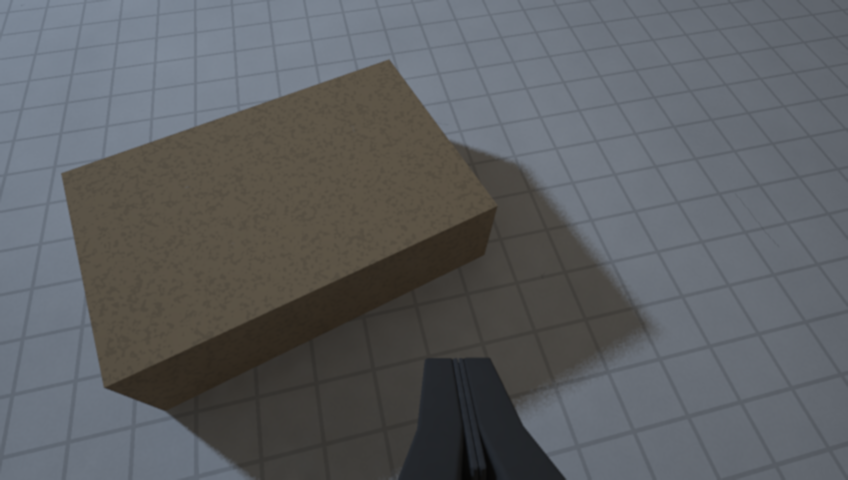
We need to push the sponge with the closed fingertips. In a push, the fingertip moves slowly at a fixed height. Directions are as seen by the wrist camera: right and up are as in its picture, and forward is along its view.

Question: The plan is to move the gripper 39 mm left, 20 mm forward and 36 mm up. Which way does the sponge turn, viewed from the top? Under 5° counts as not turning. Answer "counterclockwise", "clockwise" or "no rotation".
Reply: no rotation

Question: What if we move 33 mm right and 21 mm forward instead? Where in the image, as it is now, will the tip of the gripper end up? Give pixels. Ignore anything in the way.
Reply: [568, 365]
